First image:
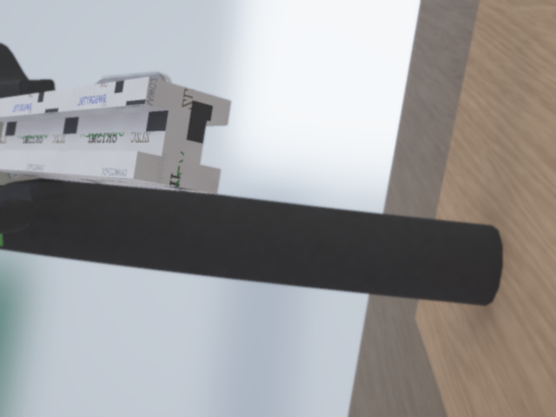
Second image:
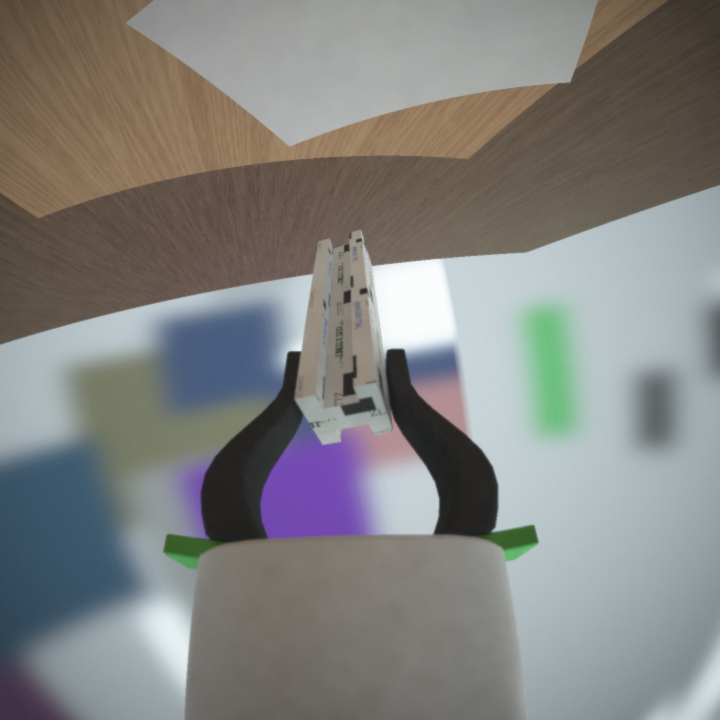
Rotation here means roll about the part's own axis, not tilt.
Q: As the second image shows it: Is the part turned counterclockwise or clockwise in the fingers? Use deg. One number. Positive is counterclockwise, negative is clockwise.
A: 16
